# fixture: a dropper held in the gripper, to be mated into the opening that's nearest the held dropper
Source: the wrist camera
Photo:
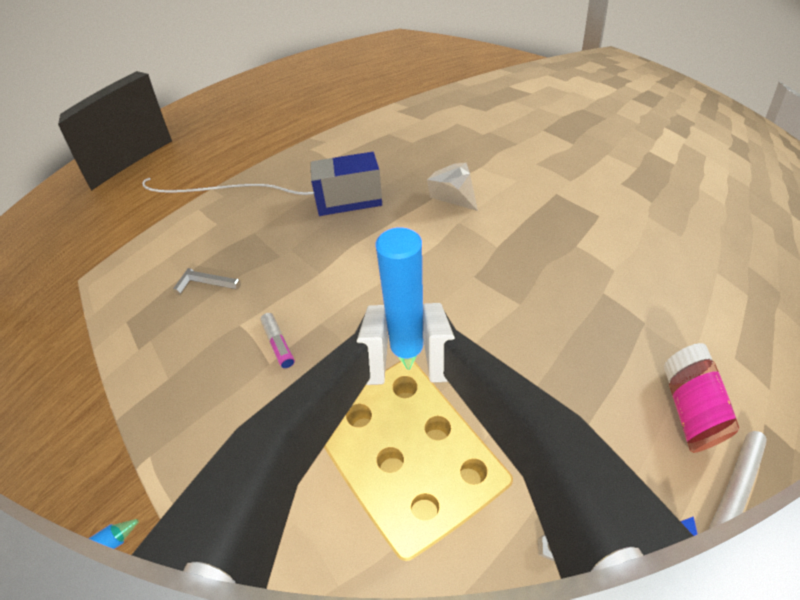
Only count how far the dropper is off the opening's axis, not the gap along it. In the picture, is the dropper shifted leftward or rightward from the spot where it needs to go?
It's shifted rightward.
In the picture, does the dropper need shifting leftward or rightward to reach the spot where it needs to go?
It needs shifting leftward.
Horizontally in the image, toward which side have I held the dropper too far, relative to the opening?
The right.
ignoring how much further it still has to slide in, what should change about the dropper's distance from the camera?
make it closer
